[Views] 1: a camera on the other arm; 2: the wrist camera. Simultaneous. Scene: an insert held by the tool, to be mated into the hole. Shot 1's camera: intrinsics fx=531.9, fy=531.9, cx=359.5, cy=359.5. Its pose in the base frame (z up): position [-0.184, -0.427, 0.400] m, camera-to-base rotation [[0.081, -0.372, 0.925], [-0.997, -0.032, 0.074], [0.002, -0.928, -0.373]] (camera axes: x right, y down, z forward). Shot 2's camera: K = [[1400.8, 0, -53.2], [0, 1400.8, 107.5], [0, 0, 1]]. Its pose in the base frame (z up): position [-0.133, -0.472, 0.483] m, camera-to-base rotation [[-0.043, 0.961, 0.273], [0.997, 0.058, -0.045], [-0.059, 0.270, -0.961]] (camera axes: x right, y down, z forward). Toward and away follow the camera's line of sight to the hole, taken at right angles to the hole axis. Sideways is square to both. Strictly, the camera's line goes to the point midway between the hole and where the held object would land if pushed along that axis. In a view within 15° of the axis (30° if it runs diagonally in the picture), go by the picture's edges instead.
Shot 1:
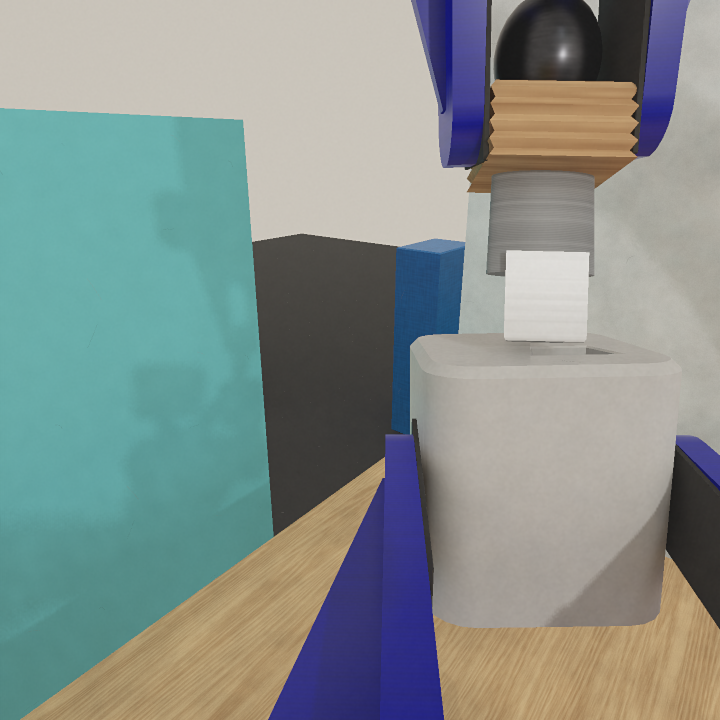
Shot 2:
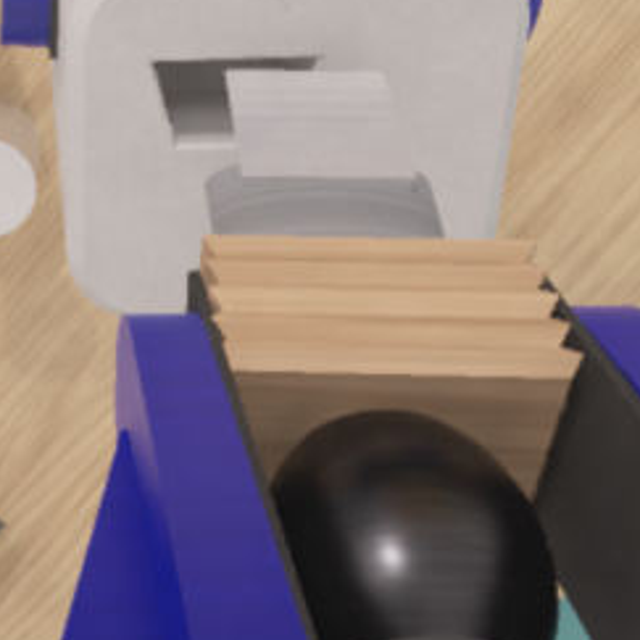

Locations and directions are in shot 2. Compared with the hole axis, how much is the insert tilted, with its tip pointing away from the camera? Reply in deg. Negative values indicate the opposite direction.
-8
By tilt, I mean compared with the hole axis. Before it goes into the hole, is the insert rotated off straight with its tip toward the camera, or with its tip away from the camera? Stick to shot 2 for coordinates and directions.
It's rotated with its tip toward the camera.
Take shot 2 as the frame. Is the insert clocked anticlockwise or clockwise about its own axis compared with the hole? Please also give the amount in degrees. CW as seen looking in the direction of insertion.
1° clockwise
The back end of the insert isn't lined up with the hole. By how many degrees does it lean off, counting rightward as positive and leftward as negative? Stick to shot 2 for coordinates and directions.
-6°
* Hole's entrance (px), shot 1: (567, 350)
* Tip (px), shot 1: (537, 341)
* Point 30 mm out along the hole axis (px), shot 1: (578, 150)
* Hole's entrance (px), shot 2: (232, 103)
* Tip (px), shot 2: (298, 103)
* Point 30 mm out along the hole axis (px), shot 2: (305, 316)
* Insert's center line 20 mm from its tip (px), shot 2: (336, 275)
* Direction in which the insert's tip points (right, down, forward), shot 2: [0.07, -0.60, 0.80]
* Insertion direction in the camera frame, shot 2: [0.03, -0.45, 0.89]
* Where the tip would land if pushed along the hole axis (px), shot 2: (294, 94)
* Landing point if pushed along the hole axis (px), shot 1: (537, 351)
